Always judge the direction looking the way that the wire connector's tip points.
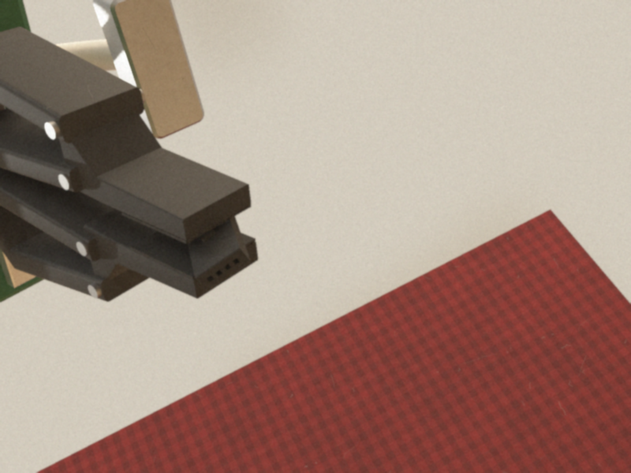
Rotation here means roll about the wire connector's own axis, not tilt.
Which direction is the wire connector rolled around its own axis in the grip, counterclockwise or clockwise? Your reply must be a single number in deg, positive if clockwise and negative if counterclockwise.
27.3
